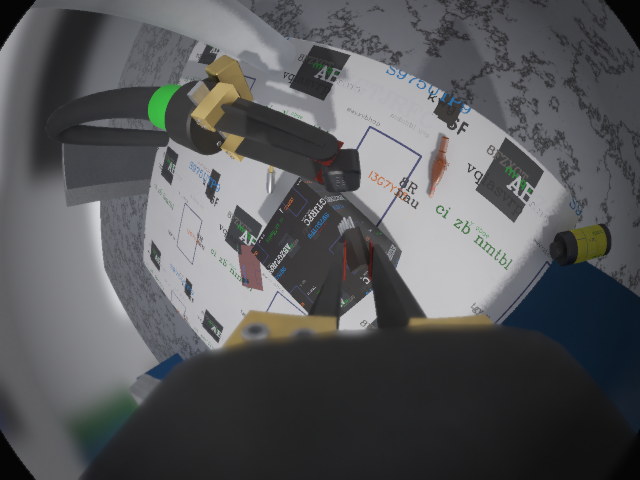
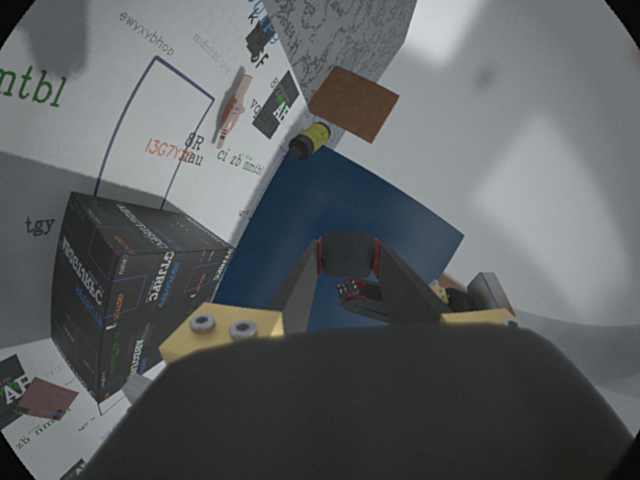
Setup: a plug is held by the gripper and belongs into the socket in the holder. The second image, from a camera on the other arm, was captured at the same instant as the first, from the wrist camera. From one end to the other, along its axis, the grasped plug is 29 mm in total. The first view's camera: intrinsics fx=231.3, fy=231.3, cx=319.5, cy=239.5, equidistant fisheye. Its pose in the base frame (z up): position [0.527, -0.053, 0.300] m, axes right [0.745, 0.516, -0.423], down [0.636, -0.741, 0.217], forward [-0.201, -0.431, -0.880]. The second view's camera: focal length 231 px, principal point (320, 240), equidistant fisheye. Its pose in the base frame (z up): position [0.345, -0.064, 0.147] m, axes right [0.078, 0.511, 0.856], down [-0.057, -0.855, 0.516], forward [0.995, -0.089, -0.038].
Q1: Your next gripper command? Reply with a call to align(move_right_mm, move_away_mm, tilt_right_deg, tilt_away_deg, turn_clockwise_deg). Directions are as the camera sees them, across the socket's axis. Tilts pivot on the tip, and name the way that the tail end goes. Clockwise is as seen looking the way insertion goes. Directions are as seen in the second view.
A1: align(2.7, 0.0, -4, -18, -21)

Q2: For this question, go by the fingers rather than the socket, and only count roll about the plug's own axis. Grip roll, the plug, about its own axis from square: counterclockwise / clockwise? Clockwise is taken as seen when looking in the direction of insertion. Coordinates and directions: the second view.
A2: clockwise
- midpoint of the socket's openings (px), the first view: (340, 180)
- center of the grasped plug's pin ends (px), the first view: (343, 221)
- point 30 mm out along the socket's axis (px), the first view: (343, 228)
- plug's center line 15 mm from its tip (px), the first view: (352, 244)
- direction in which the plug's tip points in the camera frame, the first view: [-0.31, -0.90, 0.30]
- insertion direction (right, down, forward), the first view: [-0.03, -0.98, 0.18]
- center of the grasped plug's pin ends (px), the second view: (346, 285)
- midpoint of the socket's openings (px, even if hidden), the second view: (353, 264)
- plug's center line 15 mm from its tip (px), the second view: (347, 290)
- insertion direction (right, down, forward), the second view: [-0.04, -0.69, -0.73]
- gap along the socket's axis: 25 mm
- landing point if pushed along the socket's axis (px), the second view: (349, 264)
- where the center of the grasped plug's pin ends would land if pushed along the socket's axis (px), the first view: (341, 182)

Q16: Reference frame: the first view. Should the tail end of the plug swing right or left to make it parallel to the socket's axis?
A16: left

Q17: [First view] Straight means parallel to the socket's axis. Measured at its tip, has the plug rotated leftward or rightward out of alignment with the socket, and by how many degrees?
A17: Leftward, 17°
